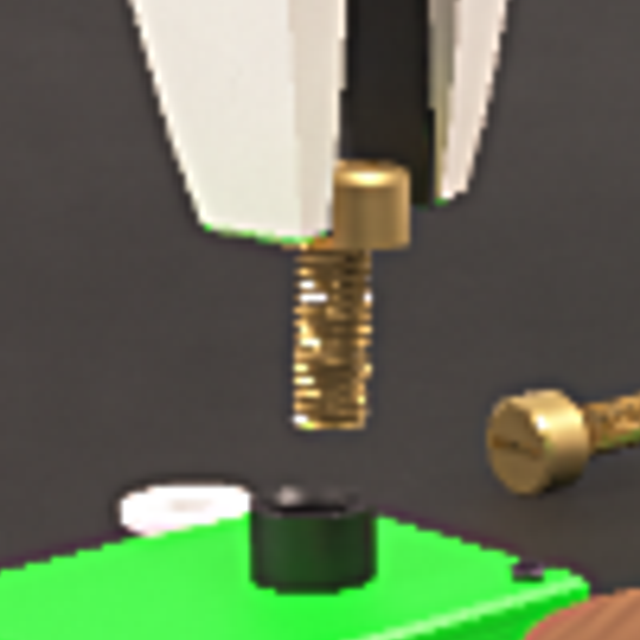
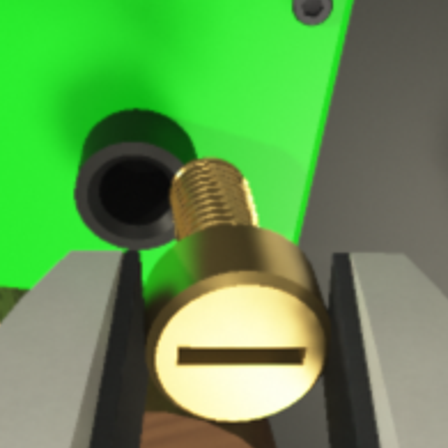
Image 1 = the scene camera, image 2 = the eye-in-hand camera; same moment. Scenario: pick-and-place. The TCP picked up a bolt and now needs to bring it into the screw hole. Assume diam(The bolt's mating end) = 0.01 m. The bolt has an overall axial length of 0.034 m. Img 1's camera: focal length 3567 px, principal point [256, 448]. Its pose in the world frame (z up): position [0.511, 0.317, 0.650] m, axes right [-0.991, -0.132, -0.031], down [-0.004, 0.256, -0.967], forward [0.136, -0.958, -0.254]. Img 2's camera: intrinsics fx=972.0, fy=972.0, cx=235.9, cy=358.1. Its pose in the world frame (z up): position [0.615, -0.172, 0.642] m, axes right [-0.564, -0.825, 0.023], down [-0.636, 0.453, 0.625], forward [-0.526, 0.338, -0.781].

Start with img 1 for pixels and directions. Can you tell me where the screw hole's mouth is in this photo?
[311, 501]

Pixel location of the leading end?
[329, 423]

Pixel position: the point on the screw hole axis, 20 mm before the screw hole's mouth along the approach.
[306, 351]

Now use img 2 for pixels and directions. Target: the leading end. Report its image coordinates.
[208, 190]

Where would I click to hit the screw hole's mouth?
[135, 198]

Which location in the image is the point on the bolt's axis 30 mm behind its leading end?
[236, 331]

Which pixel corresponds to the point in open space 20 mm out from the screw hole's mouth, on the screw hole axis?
[126, 281]

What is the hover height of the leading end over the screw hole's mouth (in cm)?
0.75 cm

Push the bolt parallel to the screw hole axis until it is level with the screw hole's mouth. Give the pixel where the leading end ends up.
[208, 162]

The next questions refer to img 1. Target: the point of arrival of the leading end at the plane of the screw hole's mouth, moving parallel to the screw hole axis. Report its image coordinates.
[330, 478]

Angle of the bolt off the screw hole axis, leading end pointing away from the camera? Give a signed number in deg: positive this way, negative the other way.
-4

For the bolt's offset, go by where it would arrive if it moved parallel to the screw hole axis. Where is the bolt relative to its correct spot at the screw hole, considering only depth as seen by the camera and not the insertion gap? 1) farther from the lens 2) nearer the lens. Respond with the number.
1

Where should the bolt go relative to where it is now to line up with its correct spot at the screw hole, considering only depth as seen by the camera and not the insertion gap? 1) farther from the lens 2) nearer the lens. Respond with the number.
2

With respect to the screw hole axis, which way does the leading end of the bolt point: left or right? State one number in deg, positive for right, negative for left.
-4

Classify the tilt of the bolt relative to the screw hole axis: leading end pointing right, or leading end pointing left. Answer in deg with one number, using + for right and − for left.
-4
